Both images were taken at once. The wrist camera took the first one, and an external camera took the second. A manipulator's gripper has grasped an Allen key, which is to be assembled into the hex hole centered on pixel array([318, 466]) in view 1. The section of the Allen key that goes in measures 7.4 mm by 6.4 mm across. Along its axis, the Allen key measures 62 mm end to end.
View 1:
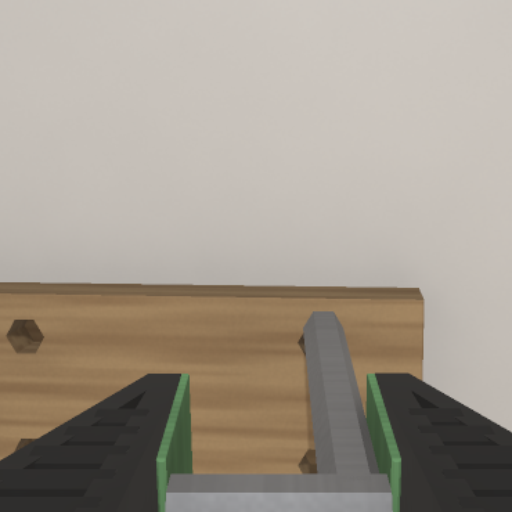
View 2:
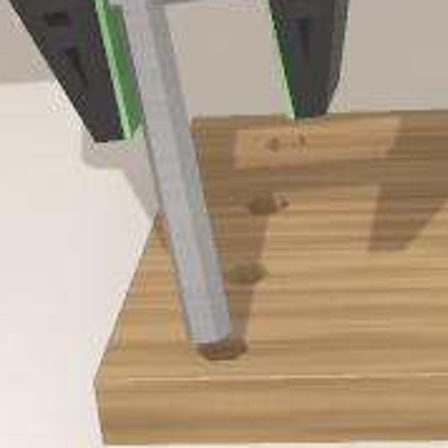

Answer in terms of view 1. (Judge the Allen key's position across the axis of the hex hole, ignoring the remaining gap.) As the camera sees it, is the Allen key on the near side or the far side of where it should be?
the near side
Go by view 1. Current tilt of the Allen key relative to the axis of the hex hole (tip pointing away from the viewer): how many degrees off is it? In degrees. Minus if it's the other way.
-5.4
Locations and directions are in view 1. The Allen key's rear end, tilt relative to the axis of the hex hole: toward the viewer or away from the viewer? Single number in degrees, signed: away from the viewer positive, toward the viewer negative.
+5.4
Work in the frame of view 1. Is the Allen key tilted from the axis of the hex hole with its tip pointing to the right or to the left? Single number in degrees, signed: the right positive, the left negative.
-6.2
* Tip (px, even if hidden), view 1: [323, 327]
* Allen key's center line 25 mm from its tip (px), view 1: [332, 383]
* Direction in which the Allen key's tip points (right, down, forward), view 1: [0.02, -0.24, 0.97]
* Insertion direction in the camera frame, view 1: [0.12, -0.14, 0.98]
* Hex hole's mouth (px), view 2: [247, 274]
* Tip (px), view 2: [210, 336]
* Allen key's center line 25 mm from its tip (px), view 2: [179, 191]
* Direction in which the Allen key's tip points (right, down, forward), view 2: [0.17, 0.92, 0.36]
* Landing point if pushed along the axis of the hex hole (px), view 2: [213, 364]
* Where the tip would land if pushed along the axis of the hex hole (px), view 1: [324, 320]
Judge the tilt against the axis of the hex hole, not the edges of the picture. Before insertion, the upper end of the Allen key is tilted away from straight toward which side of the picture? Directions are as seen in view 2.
Left
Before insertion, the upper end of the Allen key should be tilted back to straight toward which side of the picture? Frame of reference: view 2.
Right
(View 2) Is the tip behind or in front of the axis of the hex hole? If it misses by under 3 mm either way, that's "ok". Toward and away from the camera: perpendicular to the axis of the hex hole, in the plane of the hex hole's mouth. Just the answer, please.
In front
